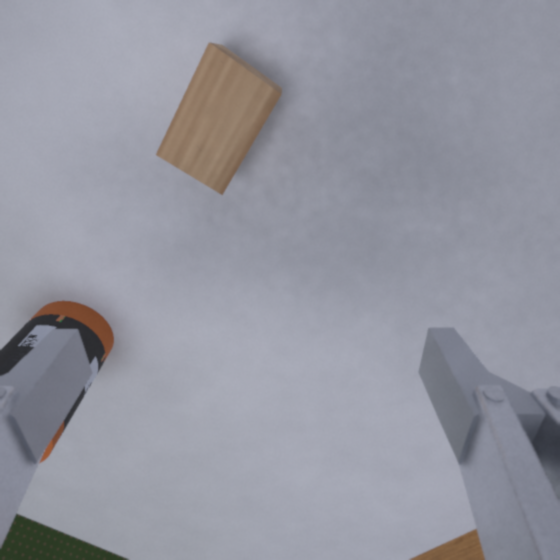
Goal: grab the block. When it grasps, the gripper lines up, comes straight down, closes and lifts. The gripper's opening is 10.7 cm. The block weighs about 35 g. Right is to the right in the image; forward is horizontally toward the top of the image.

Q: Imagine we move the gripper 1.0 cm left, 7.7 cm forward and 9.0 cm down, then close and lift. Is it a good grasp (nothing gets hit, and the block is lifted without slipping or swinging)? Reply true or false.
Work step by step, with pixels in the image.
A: Open fingertips: (110, 69) and (366, 67)
Their height above the table: 2.1 cm
Way in: clear.
The fingers overlap it by 1.6 cm from their tips.
They only catch its edge, so the first finger pushes it aside.
Answer: false

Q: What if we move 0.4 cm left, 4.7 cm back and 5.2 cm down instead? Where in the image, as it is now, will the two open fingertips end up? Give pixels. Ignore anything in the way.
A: (147, 356) and (364, 356)

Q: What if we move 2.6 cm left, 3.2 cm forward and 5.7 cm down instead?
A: (65, 197) and (329, 195)

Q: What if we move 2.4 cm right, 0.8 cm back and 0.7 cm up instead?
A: (157, 388) and (502, 388)
